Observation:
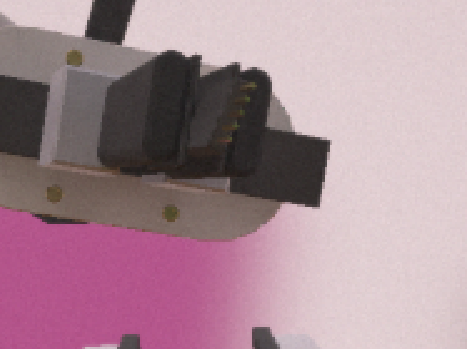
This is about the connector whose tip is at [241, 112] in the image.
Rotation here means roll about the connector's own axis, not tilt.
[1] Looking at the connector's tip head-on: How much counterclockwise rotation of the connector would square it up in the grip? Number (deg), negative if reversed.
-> 15
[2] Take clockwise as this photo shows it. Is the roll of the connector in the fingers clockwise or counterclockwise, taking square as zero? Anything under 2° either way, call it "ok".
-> Clockwise
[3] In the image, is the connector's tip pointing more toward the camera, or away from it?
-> Toward
